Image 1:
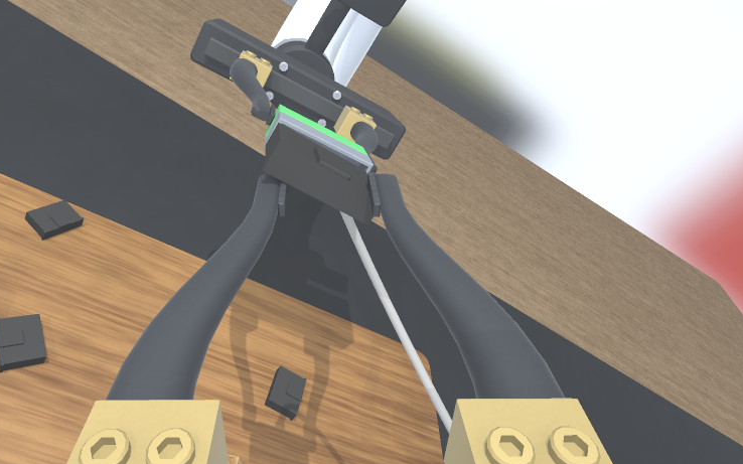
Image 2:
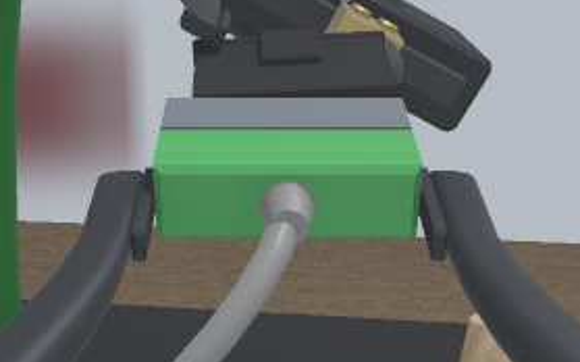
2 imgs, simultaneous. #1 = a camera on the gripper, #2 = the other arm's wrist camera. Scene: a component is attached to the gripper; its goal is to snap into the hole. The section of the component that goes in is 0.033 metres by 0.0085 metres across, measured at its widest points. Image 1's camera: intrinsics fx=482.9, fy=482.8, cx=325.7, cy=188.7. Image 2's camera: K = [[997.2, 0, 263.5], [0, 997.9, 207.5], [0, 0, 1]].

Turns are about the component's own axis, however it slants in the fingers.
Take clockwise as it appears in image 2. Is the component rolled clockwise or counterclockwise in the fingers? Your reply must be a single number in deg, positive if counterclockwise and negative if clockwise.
31
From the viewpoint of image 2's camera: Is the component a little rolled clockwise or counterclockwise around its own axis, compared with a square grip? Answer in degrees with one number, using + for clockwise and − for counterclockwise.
-31
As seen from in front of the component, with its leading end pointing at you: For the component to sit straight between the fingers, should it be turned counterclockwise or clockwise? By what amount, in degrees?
31° clockwise
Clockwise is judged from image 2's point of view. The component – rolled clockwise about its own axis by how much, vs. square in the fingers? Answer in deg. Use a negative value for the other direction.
-31
